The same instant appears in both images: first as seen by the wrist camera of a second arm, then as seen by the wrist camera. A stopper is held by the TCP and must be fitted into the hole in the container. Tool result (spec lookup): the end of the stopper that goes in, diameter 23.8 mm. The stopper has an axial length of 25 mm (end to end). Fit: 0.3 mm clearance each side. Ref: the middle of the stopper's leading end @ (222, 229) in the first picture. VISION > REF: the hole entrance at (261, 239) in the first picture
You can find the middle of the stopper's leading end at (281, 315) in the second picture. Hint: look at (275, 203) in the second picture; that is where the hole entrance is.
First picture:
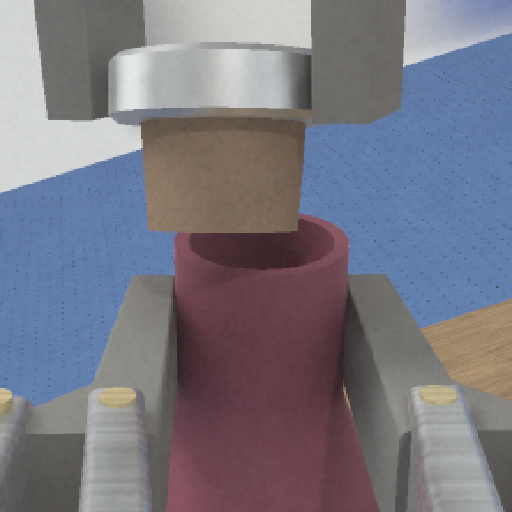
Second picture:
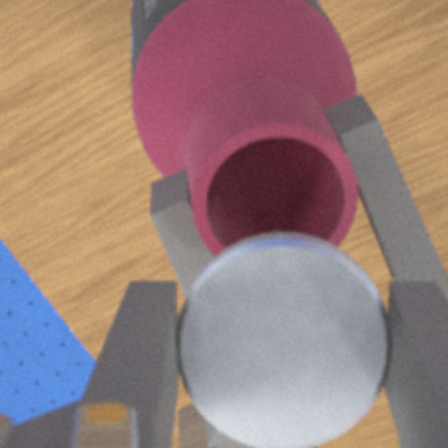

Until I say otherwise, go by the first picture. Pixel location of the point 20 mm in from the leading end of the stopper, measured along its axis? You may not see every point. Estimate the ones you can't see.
(223, 92)

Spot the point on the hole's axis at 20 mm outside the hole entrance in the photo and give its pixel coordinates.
(262, 122)

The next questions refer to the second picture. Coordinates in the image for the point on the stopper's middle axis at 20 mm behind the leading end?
(282, 340)

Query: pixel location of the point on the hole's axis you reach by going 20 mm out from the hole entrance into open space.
(291, 253)

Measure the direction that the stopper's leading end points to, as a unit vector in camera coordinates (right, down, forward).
[0.04, -0.16, 0.99]

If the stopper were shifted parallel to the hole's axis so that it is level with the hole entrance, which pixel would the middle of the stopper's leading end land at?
(276, 292)

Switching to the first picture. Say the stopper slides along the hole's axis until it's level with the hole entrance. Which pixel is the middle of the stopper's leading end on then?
(223, 281)

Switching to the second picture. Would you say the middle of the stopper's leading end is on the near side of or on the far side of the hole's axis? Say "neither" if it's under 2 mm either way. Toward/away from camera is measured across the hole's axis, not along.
far side

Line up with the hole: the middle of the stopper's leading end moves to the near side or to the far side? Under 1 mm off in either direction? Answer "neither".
near side

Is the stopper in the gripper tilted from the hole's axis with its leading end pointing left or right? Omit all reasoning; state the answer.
right

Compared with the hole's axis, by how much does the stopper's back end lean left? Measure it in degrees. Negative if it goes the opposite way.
2

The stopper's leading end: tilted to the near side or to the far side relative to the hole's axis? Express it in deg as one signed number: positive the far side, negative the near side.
19

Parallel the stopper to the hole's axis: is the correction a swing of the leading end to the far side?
no

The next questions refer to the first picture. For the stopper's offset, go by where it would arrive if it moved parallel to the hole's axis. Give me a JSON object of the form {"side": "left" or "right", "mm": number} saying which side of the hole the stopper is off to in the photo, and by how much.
{"side": "left", "mm": 6.0}

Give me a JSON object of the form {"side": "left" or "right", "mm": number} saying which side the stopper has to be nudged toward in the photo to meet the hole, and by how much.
{"side": "right", "mm": 6.0}
